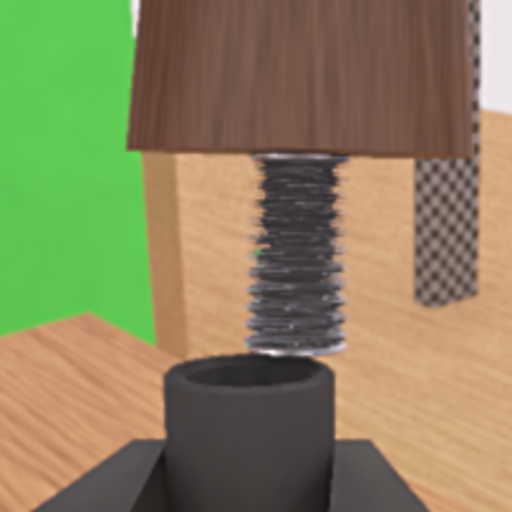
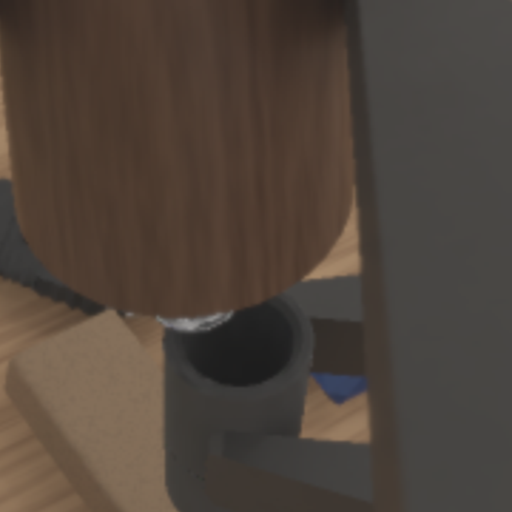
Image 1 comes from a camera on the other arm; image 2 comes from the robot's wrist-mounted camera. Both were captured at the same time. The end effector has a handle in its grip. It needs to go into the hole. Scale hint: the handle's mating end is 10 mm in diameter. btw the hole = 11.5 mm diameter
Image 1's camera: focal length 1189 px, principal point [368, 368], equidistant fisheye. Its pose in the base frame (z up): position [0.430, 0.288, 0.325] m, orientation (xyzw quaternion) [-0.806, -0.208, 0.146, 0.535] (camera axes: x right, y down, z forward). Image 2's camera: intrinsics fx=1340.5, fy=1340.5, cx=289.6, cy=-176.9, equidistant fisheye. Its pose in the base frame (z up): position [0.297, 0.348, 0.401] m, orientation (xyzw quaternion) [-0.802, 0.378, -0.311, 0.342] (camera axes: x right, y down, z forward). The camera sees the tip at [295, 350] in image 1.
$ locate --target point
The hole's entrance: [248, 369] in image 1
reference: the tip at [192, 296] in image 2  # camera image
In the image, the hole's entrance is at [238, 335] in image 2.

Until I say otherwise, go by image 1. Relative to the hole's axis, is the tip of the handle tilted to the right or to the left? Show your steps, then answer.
Tip at [295, 350]
20 mm back along its center line: [300, 135]
If it were straight, that would be at [293, 135]
The difference has a component of 7.1 px to the right
At about 10.91 px/mm, that's 7.1 / 10.91 = 0.7 mm
Its tail end leans asin(0.7 / 20) = 2° that way, so its tip points to the left
Answer: Left

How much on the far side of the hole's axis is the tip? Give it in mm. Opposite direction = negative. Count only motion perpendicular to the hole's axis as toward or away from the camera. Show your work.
Image 1: tip at [295, 350], hole at [248, 369]
Image 2: tip at [192, 296], hole at [238, 335]
Let g be the gap along the axis, d the offset away from image 1's camera, and s the offset to the right in image 1
s ≈ 4.3 mm
In image 1 it looks 1.7 mm out along the axis: 0.98 g + 0.22 d = 1.7
In image 2 it looks -5.0 mm across the axis (right is positive): -1.0 d - 0.07 s = -5.0
Solving: g = 0.7 mm, d = 4.7 mm
Answer: 4.7

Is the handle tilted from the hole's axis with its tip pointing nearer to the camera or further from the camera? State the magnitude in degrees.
3 deg nearer
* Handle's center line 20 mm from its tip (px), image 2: [182, 169]
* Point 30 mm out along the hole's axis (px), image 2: [251, 146]
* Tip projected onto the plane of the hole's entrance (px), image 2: [192, 300]
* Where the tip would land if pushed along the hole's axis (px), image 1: [295, 357]

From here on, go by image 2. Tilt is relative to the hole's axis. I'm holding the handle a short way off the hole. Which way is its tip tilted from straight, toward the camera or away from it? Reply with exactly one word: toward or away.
toward

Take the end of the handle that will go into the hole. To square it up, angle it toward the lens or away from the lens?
Away from the lens
